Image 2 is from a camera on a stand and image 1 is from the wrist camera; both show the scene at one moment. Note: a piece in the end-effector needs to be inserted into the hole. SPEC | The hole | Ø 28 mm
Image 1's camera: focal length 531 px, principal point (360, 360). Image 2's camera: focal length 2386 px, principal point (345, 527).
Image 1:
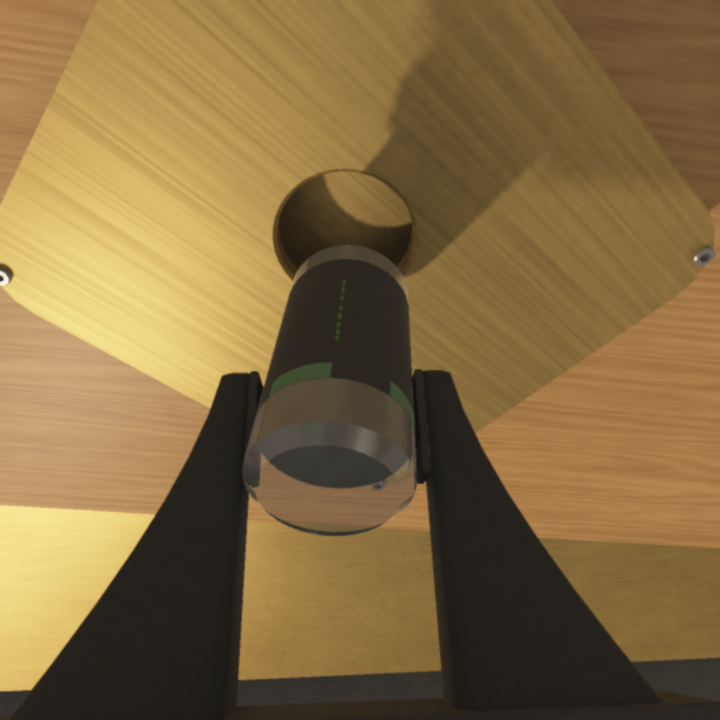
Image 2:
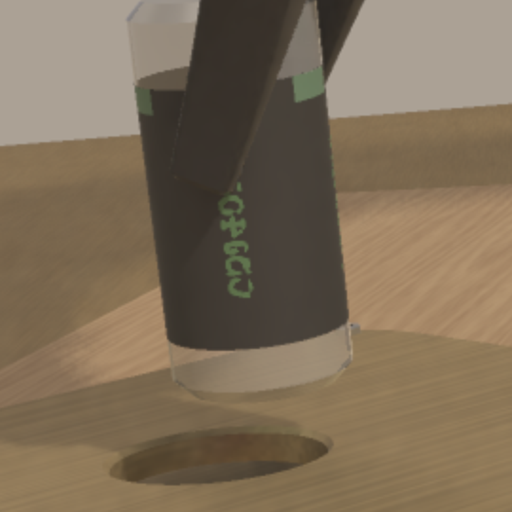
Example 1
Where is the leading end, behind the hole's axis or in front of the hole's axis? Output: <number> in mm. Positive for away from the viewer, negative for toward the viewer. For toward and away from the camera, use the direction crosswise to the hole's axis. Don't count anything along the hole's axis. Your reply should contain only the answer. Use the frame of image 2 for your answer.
-1

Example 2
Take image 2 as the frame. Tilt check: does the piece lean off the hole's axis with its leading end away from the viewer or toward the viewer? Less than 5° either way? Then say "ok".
ok

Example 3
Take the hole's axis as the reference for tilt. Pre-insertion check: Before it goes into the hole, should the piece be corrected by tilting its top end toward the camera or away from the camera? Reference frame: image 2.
Its top end should be tilted 3° away from the camera.
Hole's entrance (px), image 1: (345, 241)
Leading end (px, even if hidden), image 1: (350, 292)
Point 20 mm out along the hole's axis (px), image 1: (344, 293)
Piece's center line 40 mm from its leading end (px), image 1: (333, 444)
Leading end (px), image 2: (264, 381)
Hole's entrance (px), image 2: (218, 454)
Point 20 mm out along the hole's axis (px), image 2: (201, 299)
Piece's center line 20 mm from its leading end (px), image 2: (246, 226)
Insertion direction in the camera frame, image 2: [0.09, 0.96, 0.27]
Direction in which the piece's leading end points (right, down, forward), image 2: [0.10, 0.94, 0.32]
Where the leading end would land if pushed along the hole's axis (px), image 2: (271, 449)
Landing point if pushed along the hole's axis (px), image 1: (350, 270)
